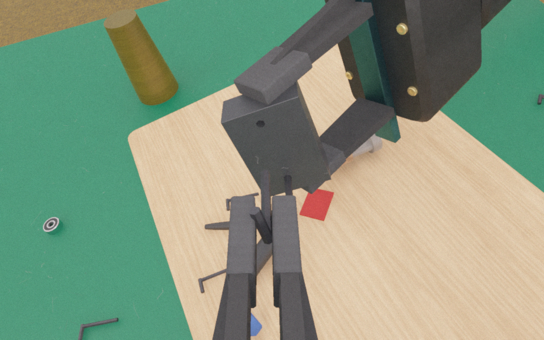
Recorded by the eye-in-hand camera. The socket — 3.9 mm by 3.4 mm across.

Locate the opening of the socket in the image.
(260,123)
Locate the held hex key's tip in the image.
(265,172)
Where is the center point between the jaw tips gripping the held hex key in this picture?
(263,216)
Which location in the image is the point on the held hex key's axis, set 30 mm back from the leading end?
(266,231)
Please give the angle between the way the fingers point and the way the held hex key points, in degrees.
10°
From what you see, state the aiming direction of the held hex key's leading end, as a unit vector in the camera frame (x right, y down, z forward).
[-0.03, -0.59, 0.80]
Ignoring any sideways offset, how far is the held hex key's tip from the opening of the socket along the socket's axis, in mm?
24.7 mm
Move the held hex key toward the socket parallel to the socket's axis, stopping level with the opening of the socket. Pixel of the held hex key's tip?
(264,131)
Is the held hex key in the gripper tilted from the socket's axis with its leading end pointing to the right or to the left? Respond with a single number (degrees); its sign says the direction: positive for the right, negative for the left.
0
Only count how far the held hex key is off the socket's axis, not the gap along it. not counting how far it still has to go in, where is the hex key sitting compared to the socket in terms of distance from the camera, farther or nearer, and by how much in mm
farther, 4.0 mm
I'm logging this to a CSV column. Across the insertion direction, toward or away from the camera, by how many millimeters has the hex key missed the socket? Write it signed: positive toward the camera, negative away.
-4.0
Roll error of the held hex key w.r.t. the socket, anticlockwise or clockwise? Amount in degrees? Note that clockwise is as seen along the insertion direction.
Can't tell exactly from this view: somewhere between 13° clockwise and 21° anticlockwise. A closer look or another angle would help.
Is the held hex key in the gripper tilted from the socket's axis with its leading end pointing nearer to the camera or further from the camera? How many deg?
further, 7°
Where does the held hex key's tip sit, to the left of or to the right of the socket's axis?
right
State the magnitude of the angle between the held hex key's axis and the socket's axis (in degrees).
7°
